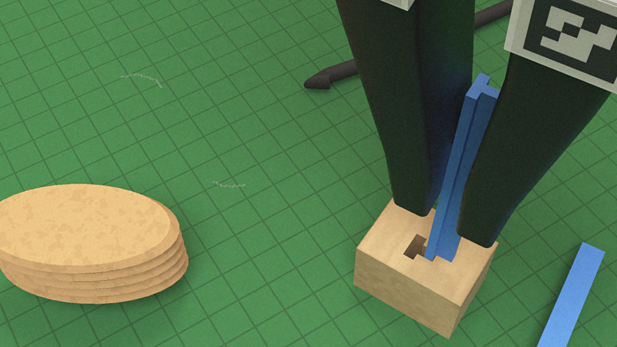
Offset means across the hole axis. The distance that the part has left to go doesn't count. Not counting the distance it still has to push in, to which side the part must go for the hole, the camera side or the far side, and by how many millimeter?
To the far side, 3.3 mm.
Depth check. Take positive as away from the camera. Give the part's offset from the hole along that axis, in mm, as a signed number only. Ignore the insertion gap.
-3.3
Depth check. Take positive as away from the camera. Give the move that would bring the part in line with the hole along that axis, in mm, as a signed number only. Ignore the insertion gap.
+3.3
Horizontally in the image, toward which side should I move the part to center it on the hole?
The left.
